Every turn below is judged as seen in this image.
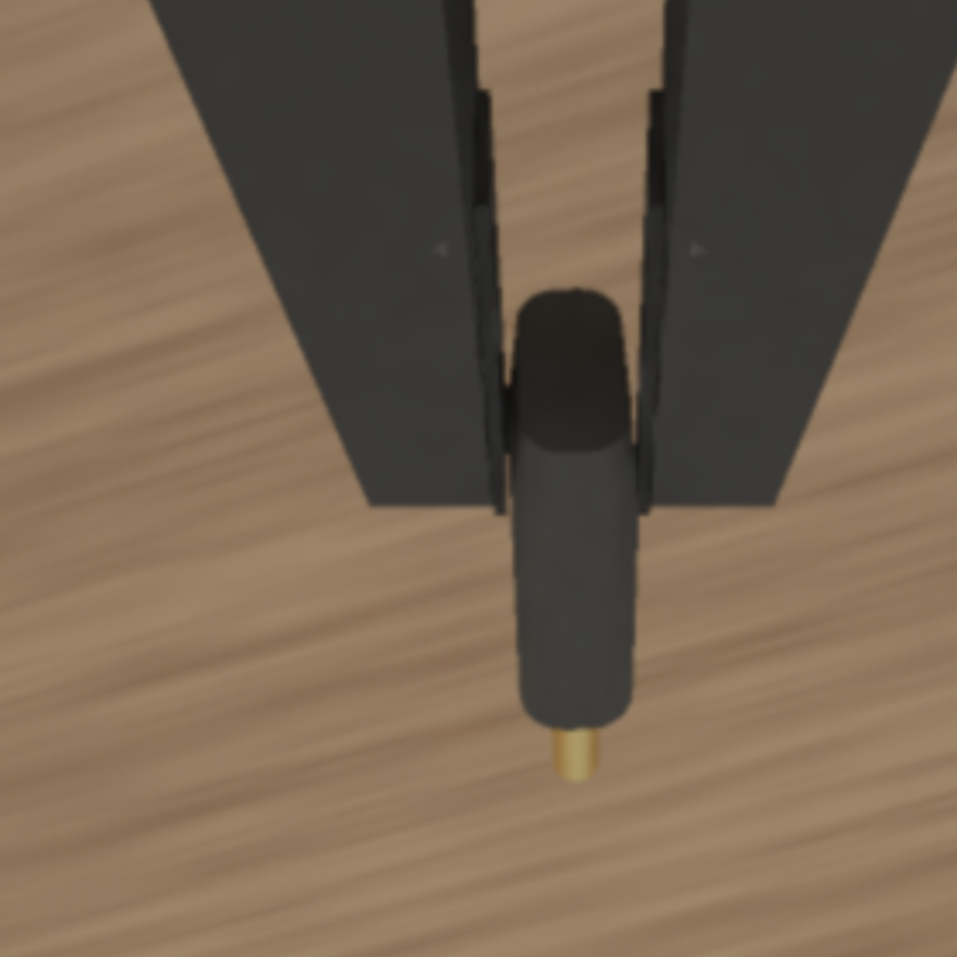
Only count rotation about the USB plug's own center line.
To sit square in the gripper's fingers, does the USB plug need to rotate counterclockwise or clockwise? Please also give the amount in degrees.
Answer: 3 degrees clockwise

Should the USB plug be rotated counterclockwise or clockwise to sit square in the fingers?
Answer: clockwise
